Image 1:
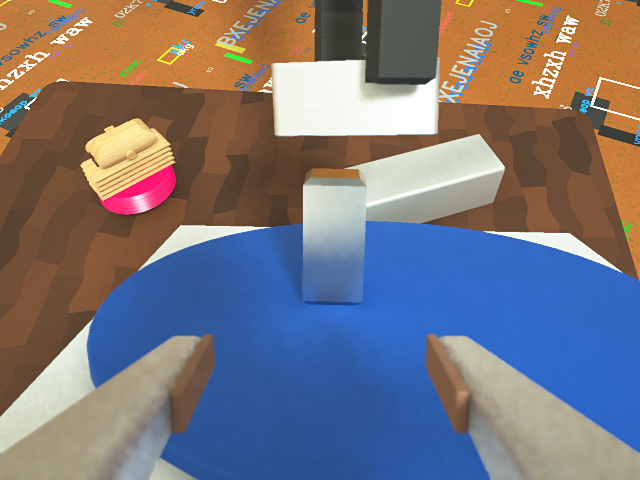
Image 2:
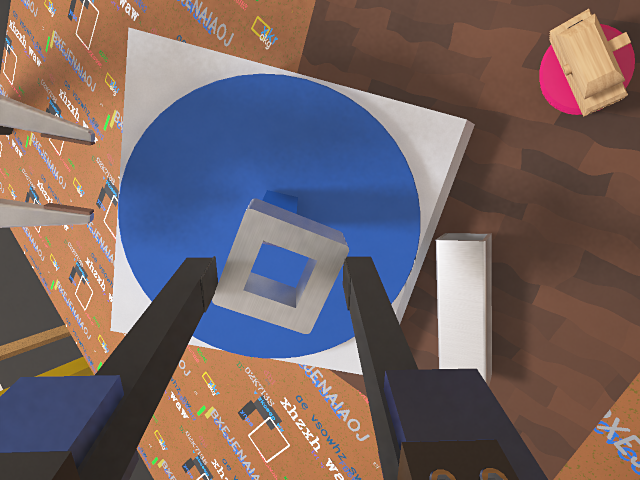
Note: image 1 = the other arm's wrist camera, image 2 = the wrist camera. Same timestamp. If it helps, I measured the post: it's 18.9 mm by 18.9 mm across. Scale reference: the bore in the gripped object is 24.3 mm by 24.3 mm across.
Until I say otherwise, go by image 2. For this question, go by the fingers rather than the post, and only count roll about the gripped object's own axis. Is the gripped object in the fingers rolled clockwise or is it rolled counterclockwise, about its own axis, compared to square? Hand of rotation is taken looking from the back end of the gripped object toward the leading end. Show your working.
Across its leading end, its midline runs from (235, 241) to (325, 274)
Square in the fingers, that would run from (233, 259) to (329, 257)
So it's rolled about 23° clockwise
Answer: Clockwise
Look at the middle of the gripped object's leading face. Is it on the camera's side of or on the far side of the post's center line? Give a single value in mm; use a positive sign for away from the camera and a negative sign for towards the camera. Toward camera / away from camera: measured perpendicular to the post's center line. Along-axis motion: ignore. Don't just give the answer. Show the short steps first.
Image 2: leading end at (281, 258), post at (273, 229)
Image 1: leading end at (362, 128), post at (335, 173)
Let g be the gap along the axis, d the offset away from image 2's camera, and s the offset to the right in image 2
s ≈ 6.6 mm
In image 2 it looks 12.1 mm out along the axis: 0.34 g + 0.94 d - 0.05 s = 12.1
In image 1 it looks 14.2 mm out along the axis: 0.98 g + 0.19 s = 14.2
Solving: g = 13.2 mm, d = 8.4 mm
Answer: 8.4
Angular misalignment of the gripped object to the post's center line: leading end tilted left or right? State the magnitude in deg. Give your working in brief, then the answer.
Leading end at (281, 258)
10 mm back along its center line: (280, 266)
If it were straight, that would be at (280, 267)
The difference has a component of 0.6 px right
At about 2.22 px/mm, that's 0.6 / 2.22 = 0.3 mm
Its back end leans asin(0.3 / 10) = 2° that way, so its leading end points left
Answer: Left, 2°
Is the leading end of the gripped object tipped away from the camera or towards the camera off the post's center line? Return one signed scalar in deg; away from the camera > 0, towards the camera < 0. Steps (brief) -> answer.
If it were straight, the gripped object would be seen about 24° from end-on
It's seen about 22° from end-on
Its back end leans 24 - 22 = 2° towards the camera, so its leading end points away from the camera
Answer: 2
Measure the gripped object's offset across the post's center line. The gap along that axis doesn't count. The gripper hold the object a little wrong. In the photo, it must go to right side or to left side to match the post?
Left side
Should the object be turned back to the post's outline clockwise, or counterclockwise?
counterclockwise
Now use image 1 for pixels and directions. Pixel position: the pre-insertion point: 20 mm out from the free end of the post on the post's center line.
(336, 107)
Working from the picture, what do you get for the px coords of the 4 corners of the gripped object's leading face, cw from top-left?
(272, 136), (307, 122), (437, 121), (437, 134)
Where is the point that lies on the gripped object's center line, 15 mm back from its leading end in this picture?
(362, 78)
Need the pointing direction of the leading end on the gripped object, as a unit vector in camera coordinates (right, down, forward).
[0.03, 0.96, 0.28]
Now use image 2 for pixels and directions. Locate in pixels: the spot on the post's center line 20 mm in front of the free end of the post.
(269, 244)
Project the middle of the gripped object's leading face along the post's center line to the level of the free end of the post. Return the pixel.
(283, 247)
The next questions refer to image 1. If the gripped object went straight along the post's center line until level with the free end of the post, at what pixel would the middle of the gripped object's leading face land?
(361, 169)
